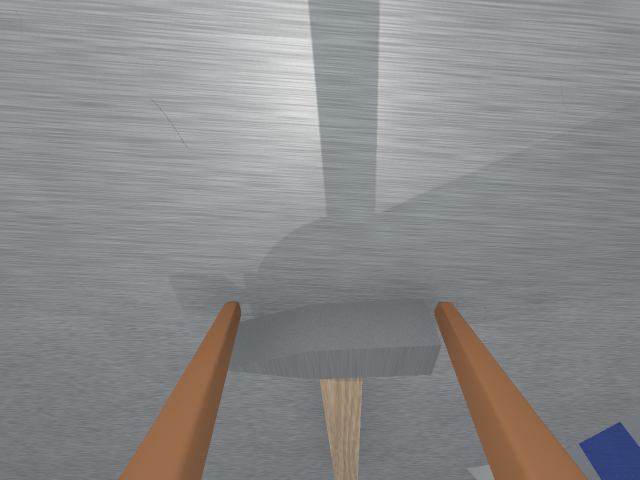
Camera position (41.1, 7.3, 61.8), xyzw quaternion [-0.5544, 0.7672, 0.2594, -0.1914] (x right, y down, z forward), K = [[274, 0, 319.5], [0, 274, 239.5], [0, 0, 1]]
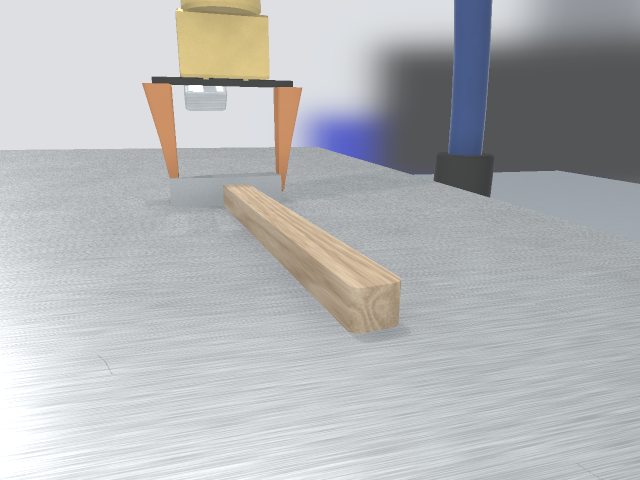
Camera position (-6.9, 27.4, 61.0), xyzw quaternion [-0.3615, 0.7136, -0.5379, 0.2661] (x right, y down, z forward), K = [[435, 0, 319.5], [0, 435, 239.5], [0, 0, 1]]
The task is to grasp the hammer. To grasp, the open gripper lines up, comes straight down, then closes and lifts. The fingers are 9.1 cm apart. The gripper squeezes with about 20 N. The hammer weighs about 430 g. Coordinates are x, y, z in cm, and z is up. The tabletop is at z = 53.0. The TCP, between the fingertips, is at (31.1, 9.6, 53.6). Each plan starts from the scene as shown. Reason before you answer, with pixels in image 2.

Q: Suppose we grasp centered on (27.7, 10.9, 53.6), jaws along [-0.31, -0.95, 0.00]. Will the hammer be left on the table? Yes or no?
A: Open fingertips: (179, 203) and (284, 197)
Their height above the table: 0.6 cm
Way in: clear.
The fingers overlap it by 1.3 cm from their tips.
Width at the pads: 2.3 cm
Once gripped, the pads press on it head-on.
Weight: about 430 g
Center of mass: (241, 193), 0.1 cm horizontally from the middle of where it's gripped
The pads can hold that.
Answer: No

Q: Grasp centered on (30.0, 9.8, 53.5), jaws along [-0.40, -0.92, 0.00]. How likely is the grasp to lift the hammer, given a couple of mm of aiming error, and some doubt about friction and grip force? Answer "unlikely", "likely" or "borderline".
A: Open fingertips: (182, 197) and (282, 194)
Their height above the table: 0.5 cm
Way in: clear.
The fingers overlap it by 2.0 cm from their tips.
They meet a corner or a slope.
That's too steep for friction to hold.
Answer: unlikely
